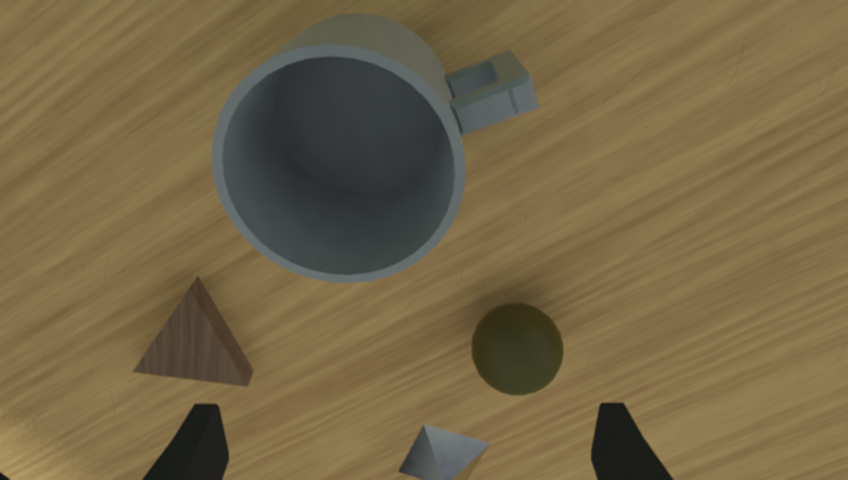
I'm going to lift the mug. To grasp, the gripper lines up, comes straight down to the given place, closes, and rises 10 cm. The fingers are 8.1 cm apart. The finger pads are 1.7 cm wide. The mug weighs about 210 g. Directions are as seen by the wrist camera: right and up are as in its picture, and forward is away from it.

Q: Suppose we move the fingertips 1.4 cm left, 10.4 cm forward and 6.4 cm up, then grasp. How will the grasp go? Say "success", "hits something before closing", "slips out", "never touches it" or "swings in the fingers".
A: hits something before closing

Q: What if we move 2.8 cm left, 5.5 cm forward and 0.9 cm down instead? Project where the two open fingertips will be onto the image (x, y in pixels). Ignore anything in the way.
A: [193, 400] and [452, 399]

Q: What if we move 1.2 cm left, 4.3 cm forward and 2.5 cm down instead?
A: [234, 466] and [511, 465]

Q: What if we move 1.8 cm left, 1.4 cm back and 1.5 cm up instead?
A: [105, 375] and [523, 374]
